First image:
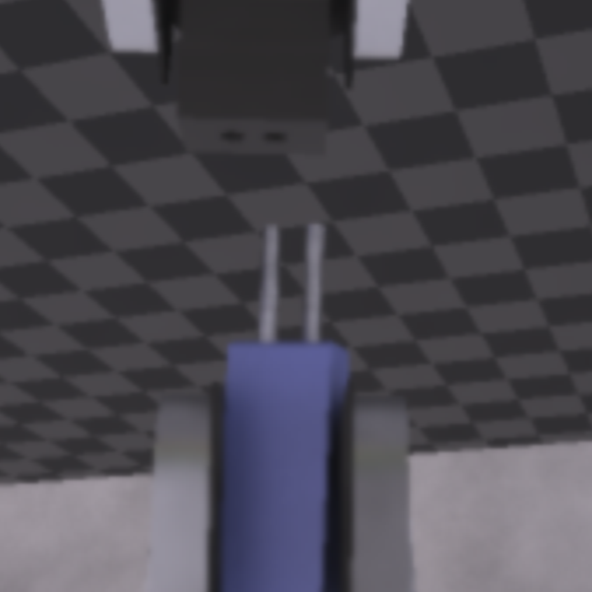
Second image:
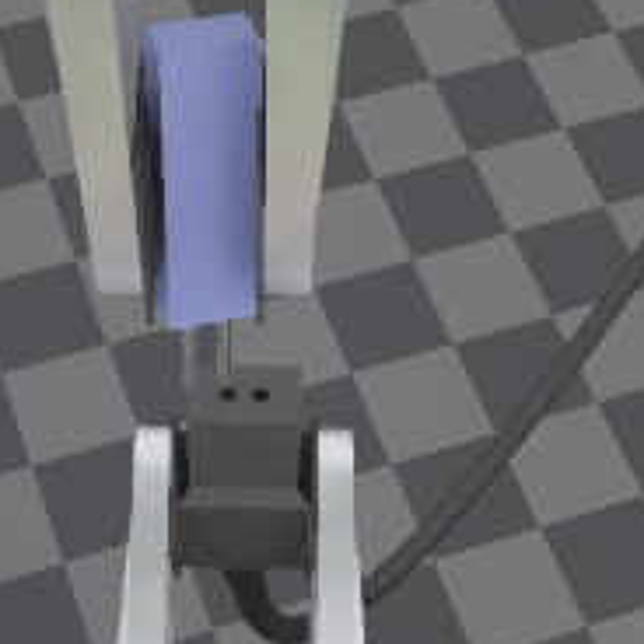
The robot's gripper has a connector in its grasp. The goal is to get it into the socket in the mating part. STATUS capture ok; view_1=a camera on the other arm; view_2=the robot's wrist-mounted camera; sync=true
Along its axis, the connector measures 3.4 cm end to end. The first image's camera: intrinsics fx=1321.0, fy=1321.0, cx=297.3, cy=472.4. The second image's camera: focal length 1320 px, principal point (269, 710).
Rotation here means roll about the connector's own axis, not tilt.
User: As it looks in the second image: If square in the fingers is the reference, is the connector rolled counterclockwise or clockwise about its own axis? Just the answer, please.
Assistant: Counterclockwise
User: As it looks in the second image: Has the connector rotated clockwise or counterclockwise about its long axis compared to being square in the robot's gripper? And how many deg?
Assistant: 18° counterclockwise
